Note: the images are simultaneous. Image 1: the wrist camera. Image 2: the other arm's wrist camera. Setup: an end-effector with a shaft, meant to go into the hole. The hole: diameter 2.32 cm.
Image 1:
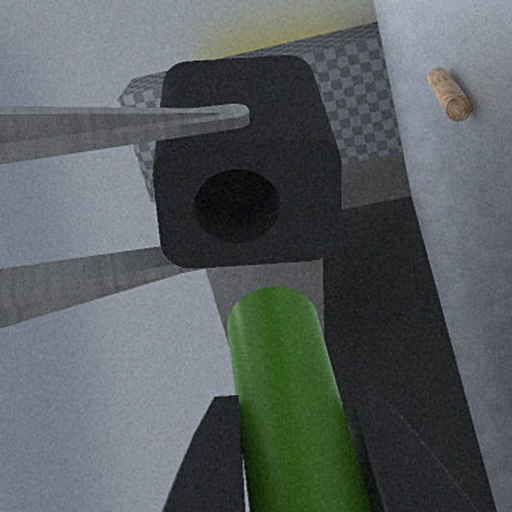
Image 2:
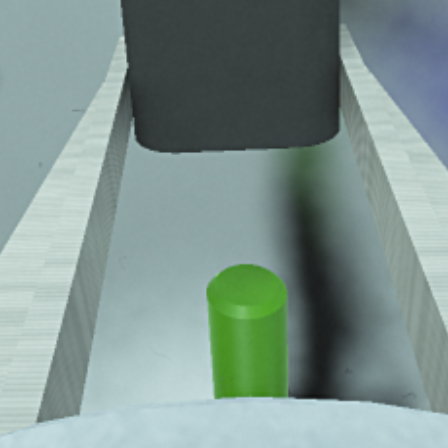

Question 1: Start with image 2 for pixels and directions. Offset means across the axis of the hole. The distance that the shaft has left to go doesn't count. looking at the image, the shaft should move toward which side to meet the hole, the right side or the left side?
the left side
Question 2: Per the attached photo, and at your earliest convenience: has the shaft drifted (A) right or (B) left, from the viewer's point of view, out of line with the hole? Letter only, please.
A
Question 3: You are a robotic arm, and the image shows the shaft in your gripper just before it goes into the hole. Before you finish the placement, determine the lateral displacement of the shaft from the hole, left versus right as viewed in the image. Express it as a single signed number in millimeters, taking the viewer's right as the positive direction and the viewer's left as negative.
+0.6 mm
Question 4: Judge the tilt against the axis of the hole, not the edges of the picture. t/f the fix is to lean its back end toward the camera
true
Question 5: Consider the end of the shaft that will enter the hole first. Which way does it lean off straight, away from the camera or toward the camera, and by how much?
Toward the camera, 3°
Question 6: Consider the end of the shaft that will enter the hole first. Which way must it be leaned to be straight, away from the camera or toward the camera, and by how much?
Away from the camera, 3°
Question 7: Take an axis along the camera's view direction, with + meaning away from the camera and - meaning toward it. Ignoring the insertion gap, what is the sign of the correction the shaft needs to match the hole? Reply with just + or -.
-
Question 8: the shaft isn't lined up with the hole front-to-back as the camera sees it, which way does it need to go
forward, toward the camera
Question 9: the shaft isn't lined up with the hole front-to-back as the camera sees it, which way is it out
back, away from the camera
